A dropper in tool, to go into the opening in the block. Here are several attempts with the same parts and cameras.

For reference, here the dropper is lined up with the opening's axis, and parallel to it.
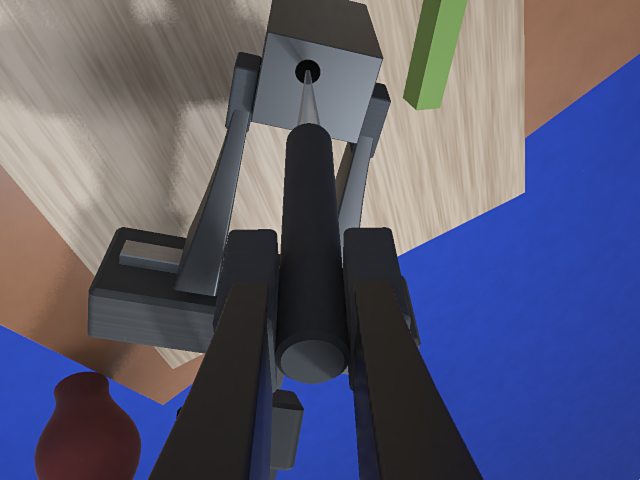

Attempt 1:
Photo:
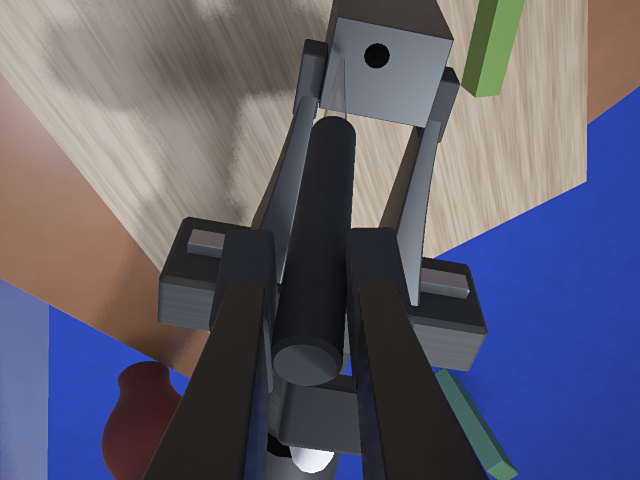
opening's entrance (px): [376, 56]
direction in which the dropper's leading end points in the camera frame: [0.08, -0.62, 0.78]
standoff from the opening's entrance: 2.9 mm

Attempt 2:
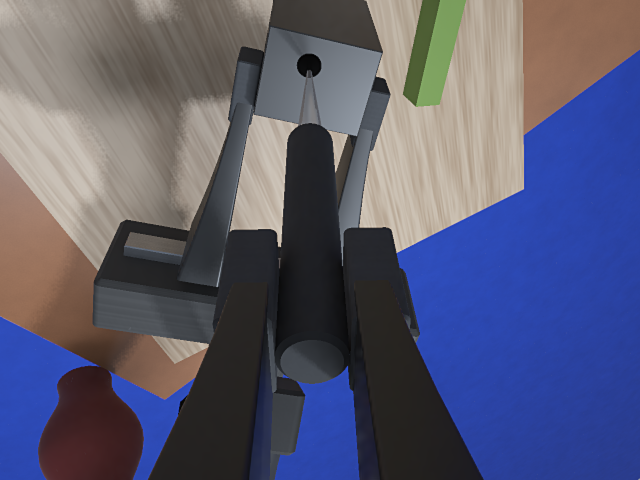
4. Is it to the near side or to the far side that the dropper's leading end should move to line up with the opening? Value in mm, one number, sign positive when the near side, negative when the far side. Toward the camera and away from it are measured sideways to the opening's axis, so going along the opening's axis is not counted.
0.2
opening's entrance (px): [309, 65]
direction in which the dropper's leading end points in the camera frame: [-0.02, -0.59, 0.81]
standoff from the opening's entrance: 6.1 mm
